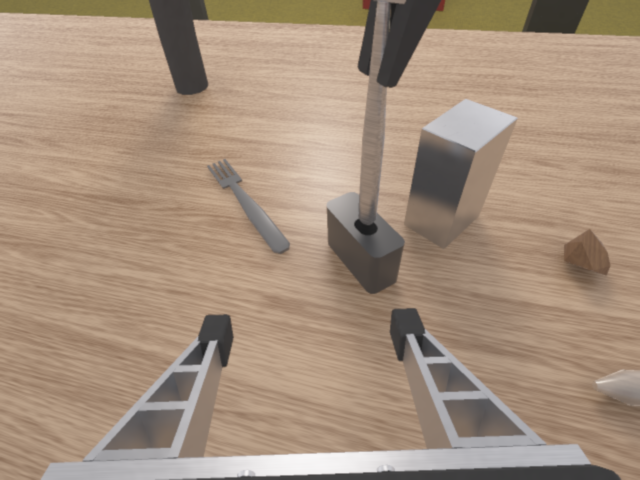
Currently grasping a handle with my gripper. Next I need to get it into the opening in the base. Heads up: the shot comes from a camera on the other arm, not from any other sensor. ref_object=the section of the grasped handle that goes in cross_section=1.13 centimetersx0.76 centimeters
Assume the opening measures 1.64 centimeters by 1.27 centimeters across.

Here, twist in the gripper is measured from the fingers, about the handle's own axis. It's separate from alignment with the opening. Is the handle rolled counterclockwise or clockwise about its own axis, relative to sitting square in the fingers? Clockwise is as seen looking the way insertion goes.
Counterclockwise
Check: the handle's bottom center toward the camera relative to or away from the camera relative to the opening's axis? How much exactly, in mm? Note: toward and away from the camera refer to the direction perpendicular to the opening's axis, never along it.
Toward, 0.8 mm
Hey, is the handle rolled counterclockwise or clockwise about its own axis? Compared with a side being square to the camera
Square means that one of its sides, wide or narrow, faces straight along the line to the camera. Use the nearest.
Clockwise
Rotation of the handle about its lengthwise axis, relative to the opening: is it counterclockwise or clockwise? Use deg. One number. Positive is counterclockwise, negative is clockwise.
30
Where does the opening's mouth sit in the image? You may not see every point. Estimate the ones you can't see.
[365, 226]
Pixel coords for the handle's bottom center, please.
[366, 221]
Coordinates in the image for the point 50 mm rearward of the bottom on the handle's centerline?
[372, 153]
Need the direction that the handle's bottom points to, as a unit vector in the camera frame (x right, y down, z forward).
[0.06, 0.66, 0.75]
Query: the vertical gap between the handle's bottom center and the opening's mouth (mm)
4.9 mm
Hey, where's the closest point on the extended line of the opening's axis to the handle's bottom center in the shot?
[366, 220]
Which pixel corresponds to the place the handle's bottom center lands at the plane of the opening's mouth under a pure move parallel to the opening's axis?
[366, 227]
